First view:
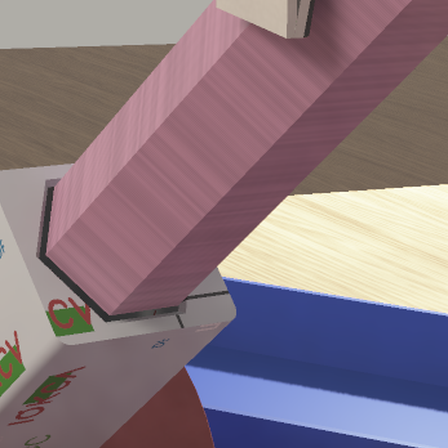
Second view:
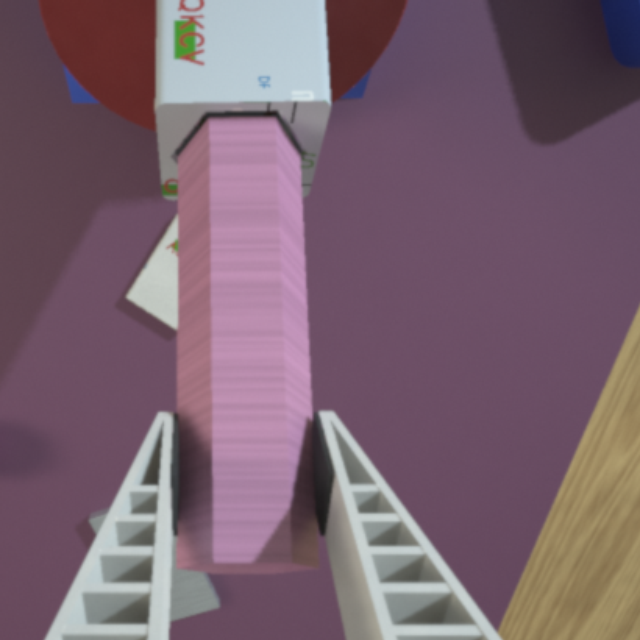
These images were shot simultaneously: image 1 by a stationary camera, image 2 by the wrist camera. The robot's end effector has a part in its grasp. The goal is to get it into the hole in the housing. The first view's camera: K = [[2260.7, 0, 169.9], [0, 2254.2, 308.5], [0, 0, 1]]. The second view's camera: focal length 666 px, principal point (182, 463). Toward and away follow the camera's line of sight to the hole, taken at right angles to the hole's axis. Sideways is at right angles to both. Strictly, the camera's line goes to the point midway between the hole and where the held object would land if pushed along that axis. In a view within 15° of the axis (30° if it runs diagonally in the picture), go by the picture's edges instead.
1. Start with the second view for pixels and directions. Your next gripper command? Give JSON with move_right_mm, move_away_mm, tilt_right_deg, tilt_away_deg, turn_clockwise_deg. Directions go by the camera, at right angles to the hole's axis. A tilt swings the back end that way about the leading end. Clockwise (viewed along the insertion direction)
{"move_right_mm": 0.0, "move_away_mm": 0.0, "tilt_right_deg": 0, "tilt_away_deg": 0, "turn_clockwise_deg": 0}
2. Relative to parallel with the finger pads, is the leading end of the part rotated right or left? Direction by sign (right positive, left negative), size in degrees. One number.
0
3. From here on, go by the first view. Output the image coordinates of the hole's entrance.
(115, 246)
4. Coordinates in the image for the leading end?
(116, 246)
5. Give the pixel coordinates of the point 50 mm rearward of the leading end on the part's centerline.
(278, 70)
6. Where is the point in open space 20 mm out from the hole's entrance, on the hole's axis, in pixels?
(176, 180)
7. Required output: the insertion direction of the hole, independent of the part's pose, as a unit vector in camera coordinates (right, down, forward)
[-0.48, 0.49, 0.73]
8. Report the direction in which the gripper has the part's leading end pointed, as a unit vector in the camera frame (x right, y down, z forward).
[-0.48, 0.49, 0.73]
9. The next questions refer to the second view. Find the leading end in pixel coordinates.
(239, 156)
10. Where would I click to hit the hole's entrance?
(239, 155)
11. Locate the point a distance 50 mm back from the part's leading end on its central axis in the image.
(243, 363)
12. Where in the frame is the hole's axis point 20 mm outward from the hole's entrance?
(240, 234)
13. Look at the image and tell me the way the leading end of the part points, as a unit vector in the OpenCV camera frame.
[0.00, -0.97, 0.24]
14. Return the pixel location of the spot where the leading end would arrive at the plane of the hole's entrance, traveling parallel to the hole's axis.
(239, 155)
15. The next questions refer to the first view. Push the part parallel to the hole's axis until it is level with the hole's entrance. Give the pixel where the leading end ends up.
(115, 246)
